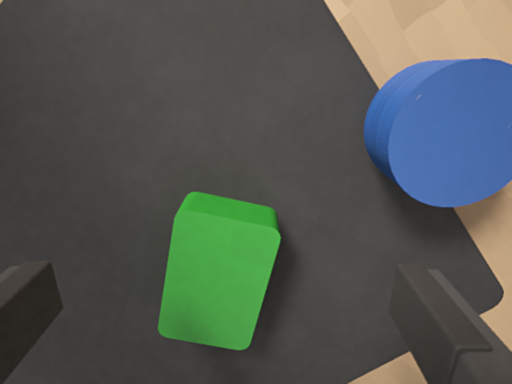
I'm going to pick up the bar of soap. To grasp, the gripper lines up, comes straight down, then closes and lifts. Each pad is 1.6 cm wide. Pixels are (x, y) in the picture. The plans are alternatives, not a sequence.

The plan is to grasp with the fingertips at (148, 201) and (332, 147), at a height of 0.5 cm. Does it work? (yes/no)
no

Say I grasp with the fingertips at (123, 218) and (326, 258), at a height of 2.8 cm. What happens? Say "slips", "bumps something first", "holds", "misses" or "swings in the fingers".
misses

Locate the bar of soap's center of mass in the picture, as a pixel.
(217, 273)

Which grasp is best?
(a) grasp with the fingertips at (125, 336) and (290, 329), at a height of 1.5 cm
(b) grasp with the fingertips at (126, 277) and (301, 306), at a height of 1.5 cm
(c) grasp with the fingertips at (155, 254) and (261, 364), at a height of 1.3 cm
(b)

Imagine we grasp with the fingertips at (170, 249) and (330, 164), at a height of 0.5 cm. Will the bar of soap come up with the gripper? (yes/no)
no

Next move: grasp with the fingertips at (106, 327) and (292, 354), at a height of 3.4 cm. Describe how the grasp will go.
The fingers miss it, and close on air.

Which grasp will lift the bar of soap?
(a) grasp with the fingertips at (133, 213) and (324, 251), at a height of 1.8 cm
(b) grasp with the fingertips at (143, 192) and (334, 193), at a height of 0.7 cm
(a)

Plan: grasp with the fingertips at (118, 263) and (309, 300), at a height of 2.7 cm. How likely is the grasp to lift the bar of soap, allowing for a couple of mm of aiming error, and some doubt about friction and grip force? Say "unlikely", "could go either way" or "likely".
could go either way
